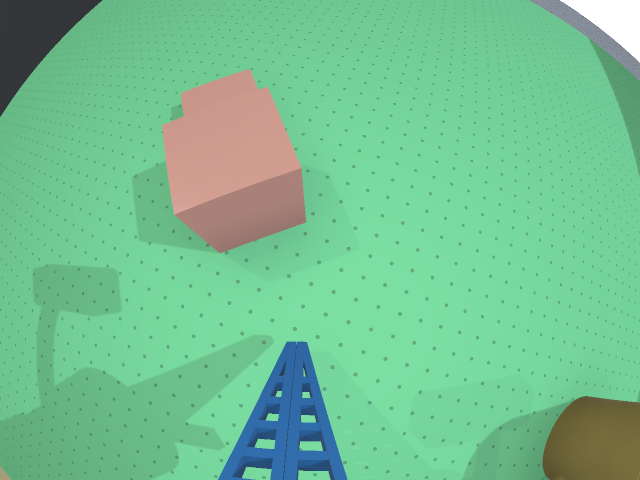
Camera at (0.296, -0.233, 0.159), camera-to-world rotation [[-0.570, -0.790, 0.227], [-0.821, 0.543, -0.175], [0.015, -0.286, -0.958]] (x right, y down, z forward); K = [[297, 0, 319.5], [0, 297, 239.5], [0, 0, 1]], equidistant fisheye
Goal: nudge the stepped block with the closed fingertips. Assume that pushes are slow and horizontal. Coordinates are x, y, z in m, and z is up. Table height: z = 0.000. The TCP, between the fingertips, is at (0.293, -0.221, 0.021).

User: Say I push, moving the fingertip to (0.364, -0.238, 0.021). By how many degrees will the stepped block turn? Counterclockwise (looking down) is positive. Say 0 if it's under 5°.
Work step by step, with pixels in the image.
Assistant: The push goes from (296, 345) to (249, 206).
In the image, it goes mostly up.
The center of mass is at (234, 156).
The push's line passes through the center of mass.
Pushing up, through the center of mass, slides it with almost no turn.
Answer: 0
